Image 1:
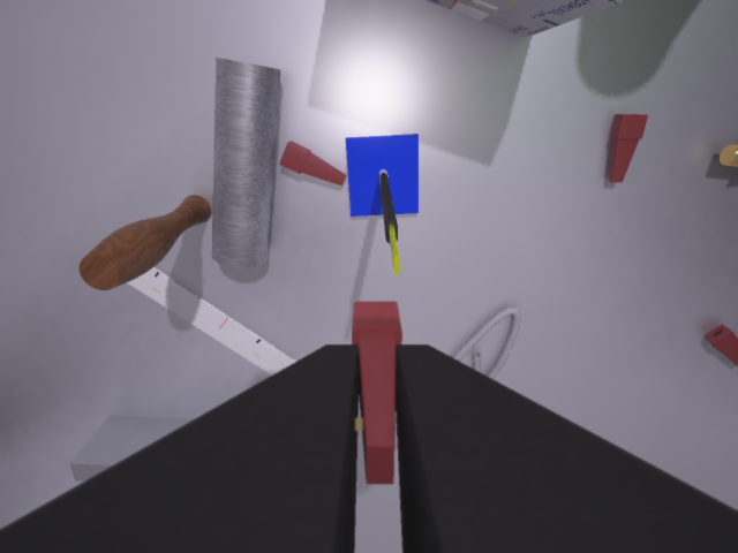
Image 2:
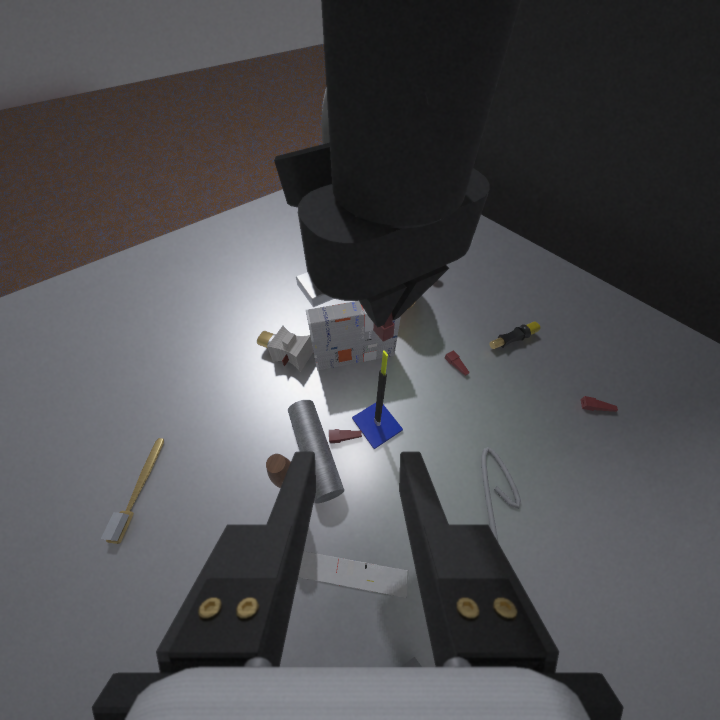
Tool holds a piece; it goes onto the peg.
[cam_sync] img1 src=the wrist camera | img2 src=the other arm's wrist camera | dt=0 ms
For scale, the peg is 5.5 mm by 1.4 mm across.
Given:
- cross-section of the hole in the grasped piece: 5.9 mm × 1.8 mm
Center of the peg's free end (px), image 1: (396, 265)
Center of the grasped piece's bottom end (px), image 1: (375, 329)
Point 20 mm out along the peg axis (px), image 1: (401, 300)
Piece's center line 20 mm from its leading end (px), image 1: (377, 392)
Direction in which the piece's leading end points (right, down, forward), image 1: [-0.01, -0.34, 0.94]
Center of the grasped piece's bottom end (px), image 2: (383, 333)
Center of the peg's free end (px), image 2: (385, 353)
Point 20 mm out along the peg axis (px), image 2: (387, 336)
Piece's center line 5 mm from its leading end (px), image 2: (383, 328)
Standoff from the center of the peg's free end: 28.4 mm
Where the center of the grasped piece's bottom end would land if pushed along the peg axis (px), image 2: (380, 358)
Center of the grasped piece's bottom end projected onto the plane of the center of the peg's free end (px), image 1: (374, 272)

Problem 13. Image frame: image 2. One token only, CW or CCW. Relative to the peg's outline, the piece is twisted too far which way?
CW

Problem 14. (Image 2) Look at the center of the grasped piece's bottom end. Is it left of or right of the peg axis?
Left

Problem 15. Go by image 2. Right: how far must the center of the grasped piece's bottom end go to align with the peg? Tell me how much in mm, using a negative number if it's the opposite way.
+3.1

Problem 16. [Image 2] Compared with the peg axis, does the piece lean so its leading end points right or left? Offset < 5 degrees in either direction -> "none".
none

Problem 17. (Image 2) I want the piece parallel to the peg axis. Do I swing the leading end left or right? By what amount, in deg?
2 degrees left

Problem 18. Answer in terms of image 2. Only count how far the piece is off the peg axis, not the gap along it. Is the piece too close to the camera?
Yes.

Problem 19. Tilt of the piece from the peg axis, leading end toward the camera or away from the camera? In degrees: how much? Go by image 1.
3 degrees away

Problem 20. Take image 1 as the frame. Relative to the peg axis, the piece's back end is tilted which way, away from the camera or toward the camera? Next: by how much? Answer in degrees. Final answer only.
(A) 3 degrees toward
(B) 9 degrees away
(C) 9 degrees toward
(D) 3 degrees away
A
